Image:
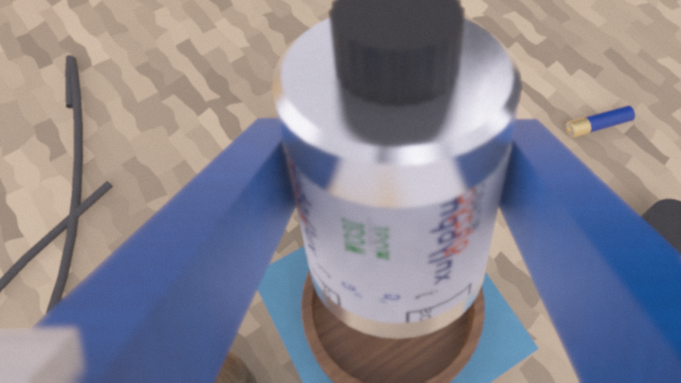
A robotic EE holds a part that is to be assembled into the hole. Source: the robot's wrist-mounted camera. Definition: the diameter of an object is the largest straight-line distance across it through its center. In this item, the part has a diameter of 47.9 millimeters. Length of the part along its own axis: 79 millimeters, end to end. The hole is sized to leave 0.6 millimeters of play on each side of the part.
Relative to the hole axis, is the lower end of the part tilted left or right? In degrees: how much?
5° right
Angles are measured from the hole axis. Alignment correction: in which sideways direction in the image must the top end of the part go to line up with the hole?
Right
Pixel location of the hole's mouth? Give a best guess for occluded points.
x=393, y=300
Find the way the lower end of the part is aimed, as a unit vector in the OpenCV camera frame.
[-0.01, 0.70, 0.71]
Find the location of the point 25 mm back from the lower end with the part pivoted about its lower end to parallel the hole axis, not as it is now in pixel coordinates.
x=403, y=224
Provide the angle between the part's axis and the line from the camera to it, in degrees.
33
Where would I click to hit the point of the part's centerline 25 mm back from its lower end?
x=397, y=202
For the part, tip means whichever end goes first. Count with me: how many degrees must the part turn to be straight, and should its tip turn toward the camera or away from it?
14 degrees, away from the camera.
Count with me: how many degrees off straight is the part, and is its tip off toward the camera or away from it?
14 degrees, toward the camera.
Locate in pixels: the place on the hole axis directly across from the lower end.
x=397, y=281
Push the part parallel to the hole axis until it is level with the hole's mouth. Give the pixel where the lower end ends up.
x=394, y=279
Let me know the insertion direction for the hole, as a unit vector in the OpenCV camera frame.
[-0.06, 0.50, 0.86]
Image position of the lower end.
x=398, y=258
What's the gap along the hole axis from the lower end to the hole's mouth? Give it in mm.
Hard to tell when looking along the axis: about 7 to 25 mm. A look from the side would settle it.
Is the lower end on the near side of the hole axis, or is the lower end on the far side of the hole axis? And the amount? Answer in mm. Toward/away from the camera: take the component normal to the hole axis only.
6.3 mm to the far side
